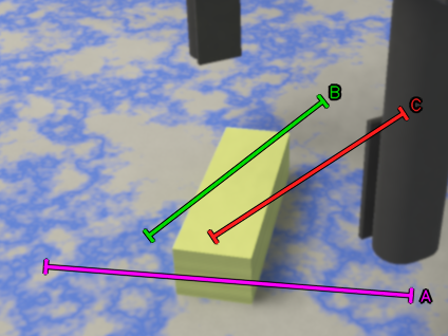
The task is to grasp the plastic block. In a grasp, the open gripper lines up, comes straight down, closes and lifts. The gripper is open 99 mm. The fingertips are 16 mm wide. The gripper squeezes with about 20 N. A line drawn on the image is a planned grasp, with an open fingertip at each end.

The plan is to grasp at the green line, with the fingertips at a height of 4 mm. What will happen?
It slips out as the fingers close.
